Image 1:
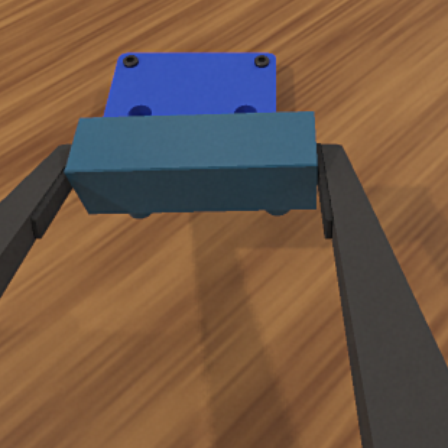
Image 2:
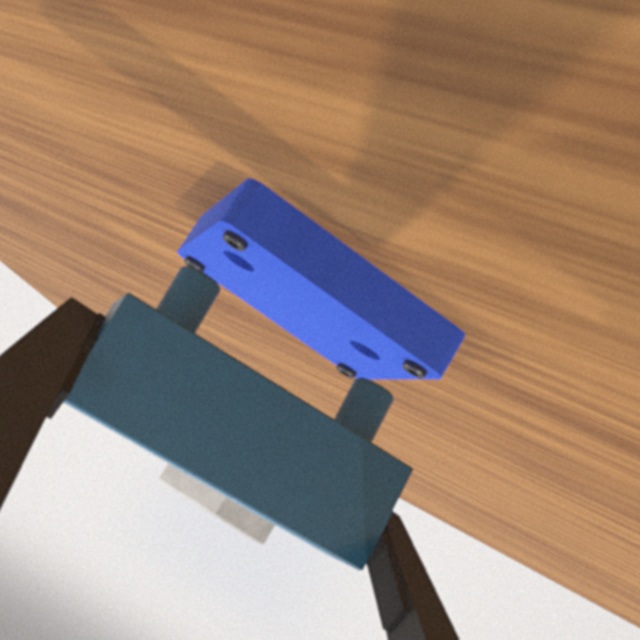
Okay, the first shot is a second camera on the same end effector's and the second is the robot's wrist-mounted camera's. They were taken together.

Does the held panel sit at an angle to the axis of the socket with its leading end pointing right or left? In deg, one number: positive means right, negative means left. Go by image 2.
-3
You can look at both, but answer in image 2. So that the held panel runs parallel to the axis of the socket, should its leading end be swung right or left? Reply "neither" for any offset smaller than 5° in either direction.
neither
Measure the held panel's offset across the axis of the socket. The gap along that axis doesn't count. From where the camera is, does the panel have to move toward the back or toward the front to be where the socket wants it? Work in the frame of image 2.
back
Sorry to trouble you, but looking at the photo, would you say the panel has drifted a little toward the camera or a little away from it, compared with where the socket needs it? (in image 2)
toward
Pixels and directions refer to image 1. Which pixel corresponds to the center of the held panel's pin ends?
(209, 205)
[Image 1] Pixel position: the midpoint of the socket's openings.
(192, 114)
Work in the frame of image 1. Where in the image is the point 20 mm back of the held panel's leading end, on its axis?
(199, 165)
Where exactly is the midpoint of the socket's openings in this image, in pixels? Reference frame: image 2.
(303, 306)
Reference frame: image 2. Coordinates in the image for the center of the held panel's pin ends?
(291, 333)
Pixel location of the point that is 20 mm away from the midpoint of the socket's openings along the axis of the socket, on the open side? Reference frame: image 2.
(259, 376)
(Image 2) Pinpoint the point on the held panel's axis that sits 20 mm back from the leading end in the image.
(236, 431)
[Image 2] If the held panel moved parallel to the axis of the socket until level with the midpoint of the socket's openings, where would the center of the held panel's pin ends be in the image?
(341, 251)
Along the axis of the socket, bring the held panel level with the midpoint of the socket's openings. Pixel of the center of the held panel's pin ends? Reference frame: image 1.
(214, 237)
